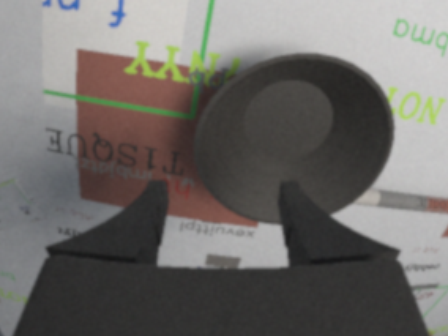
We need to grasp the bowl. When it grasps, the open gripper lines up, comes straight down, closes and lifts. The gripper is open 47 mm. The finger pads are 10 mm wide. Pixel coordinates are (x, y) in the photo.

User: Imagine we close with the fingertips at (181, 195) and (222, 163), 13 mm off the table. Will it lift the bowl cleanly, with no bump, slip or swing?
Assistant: No.
